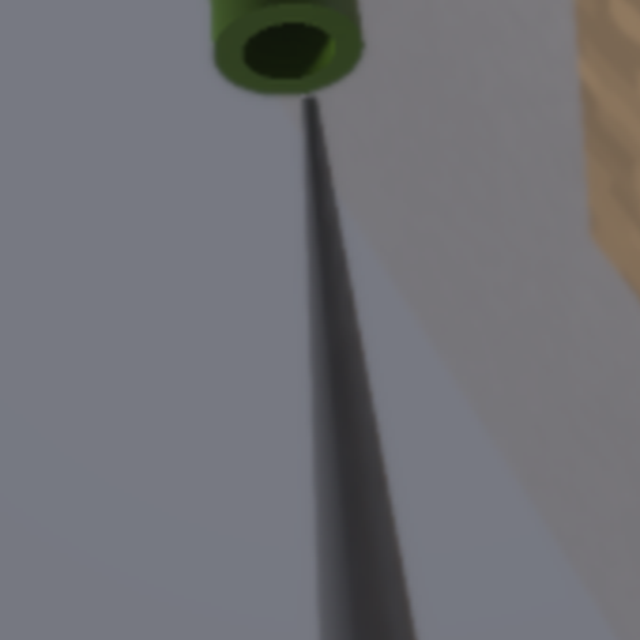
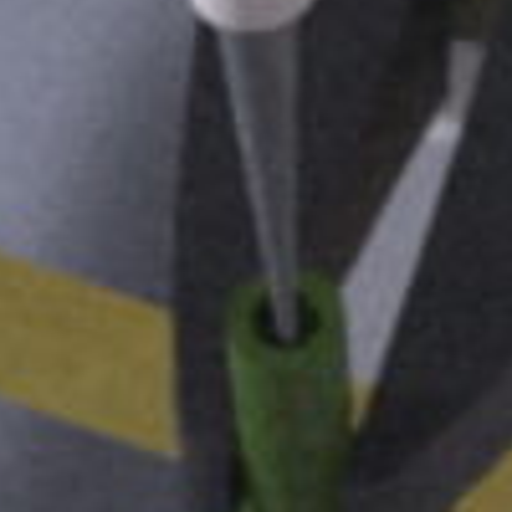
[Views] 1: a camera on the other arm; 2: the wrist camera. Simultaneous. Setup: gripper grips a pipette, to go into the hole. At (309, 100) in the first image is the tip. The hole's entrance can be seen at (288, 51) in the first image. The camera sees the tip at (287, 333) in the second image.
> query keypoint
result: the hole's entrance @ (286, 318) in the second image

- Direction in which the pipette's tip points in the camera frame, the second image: [0.03, 0.77, 0.64]
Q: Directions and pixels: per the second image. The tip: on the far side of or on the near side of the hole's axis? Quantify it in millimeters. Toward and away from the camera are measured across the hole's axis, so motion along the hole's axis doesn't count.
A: 2.7 mm to the near side
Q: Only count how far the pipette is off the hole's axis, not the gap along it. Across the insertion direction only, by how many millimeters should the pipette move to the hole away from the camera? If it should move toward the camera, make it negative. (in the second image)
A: +2.7 mm
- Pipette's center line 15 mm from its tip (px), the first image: (333, 328)
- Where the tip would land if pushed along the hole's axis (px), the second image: (289, 349)
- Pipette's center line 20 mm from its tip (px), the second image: (270, 156)
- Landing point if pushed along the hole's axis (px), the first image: (307, 75)
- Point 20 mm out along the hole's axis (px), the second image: (268, 141)
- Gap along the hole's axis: 1.9 mm
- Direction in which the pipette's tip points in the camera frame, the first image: [-0.12, -0.79, 0.60]
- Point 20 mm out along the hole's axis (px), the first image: (317, 362)
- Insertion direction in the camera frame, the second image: [0.04, 0.77, 0.63]
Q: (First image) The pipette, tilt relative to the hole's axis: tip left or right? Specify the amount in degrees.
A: 0 degrees
